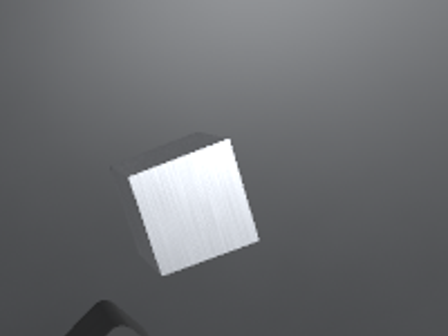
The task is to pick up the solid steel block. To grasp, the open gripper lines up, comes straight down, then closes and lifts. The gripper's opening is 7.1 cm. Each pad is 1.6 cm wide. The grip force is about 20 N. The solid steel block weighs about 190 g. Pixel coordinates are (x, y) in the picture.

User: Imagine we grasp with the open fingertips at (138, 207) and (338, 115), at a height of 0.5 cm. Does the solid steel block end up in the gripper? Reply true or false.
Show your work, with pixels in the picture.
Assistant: Way in: a finger hits the solid steel block at (164, 241).
Answer: false
